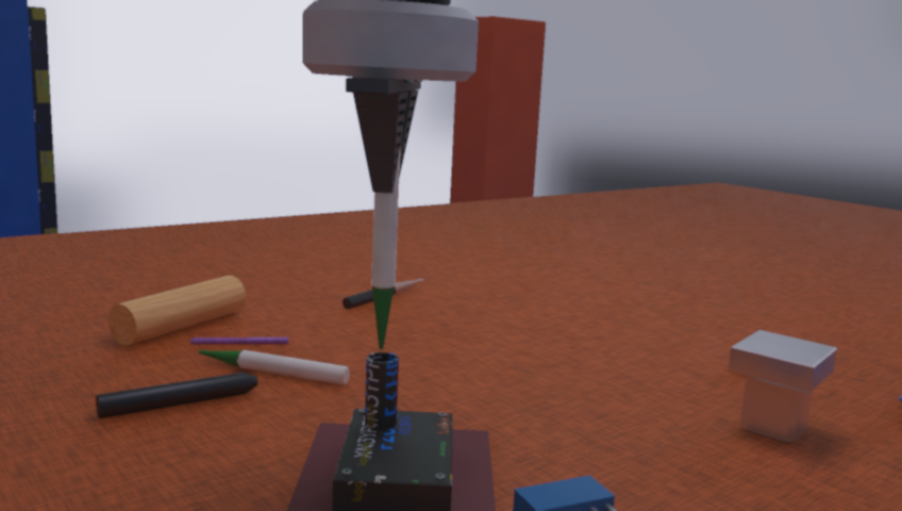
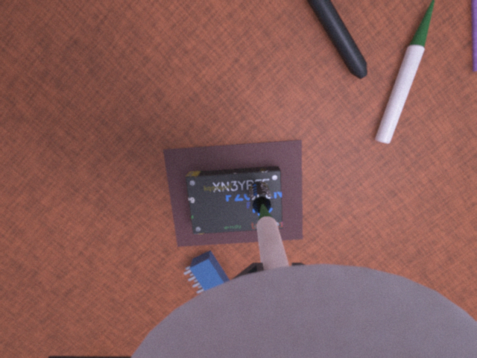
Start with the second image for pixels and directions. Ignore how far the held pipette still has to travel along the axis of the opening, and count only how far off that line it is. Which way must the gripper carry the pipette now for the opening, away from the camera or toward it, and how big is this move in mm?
Away from the camera, 1 mm.
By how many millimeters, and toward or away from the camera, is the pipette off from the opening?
1 mm toward the camera.
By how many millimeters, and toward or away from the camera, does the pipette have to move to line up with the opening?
1 mm away from the camera.
